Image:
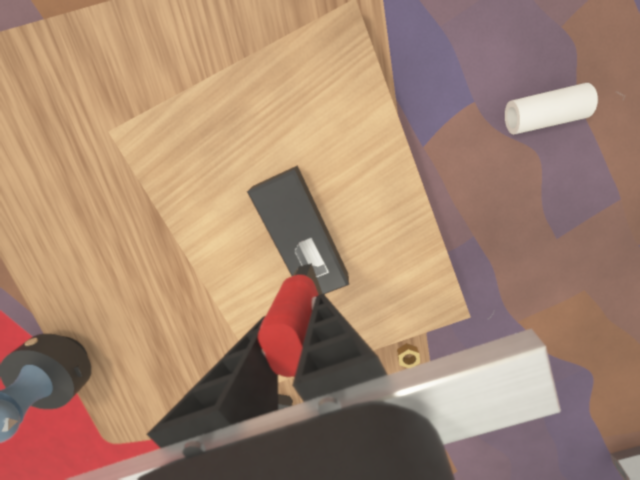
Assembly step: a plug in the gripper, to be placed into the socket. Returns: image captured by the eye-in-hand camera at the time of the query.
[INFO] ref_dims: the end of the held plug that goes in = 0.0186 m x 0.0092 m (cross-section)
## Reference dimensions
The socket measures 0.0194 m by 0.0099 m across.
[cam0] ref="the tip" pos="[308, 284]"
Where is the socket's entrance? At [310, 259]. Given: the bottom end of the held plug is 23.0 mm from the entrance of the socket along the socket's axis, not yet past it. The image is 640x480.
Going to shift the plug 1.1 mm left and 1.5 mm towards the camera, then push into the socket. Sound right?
No. Tilt the plug's back end 6° right and 3° towards the camera, pivoting on its tip. Turn it 6° counterclockwise, as seen from its back end. Then make that move, and slide it straight in.
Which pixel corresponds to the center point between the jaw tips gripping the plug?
[296, 312]
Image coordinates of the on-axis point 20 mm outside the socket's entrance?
[307, 277]
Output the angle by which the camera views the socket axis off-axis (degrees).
24°
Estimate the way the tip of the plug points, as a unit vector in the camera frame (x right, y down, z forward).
[0.15, -0.38, 0.91]
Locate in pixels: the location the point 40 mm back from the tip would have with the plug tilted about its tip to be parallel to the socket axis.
[299, 342]
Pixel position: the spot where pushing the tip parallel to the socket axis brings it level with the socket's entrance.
[312, 262]
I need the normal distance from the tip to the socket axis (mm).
1.9 mm
